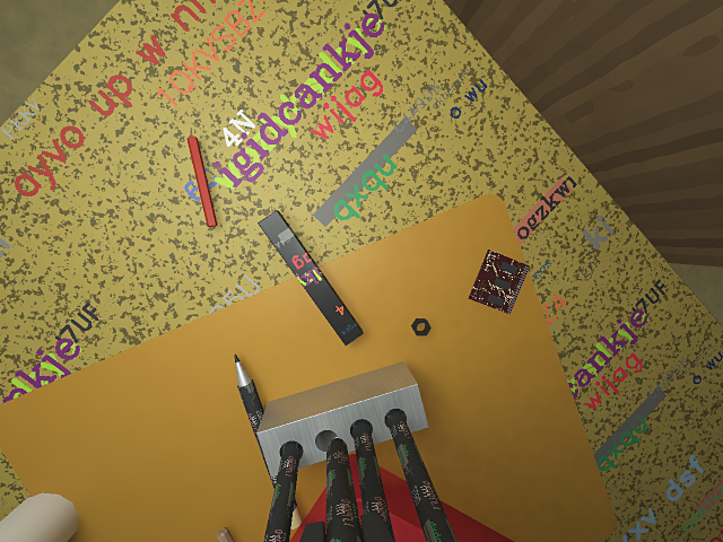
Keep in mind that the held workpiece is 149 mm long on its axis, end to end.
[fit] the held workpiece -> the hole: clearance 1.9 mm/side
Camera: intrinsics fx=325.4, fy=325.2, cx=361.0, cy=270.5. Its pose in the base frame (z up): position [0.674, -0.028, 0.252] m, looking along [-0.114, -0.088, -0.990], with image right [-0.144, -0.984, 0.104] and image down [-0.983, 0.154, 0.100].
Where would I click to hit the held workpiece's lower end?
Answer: [335, 436]

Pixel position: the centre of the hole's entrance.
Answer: [326, 440]

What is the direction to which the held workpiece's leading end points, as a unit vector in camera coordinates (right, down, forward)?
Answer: [-0.10, 0.20, 0.98]

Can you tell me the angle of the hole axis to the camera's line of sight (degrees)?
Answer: 33

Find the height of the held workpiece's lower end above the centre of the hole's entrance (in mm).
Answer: 8.1

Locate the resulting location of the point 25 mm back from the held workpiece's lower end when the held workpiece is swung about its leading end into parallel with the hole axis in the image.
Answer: [337, 462]

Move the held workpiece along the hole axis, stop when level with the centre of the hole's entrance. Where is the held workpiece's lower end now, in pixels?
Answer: [335, 429]

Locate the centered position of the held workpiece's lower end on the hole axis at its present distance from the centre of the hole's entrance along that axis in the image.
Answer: [326, 448]

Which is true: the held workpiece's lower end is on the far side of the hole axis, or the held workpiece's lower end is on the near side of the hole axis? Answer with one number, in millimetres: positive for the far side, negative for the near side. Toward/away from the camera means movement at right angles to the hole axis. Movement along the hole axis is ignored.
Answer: -7.6

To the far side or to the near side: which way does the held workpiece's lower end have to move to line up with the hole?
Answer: Far side

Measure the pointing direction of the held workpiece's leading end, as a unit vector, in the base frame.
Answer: [-0.29, 0.04, -0.96]

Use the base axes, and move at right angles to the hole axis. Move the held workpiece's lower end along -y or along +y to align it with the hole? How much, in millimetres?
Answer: 7.1 mm +y

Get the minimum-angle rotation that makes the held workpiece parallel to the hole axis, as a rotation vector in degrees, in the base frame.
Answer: [-3, -17, 0]

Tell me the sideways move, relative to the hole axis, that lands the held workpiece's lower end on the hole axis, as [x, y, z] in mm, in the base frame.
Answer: [-6.7, 7.1, 0.0]

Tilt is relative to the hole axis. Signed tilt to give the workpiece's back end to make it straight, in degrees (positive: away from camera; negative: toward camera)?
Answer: +17°

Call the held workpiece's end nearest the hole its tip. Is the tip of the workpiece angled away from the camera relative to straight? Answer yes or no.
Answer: yes
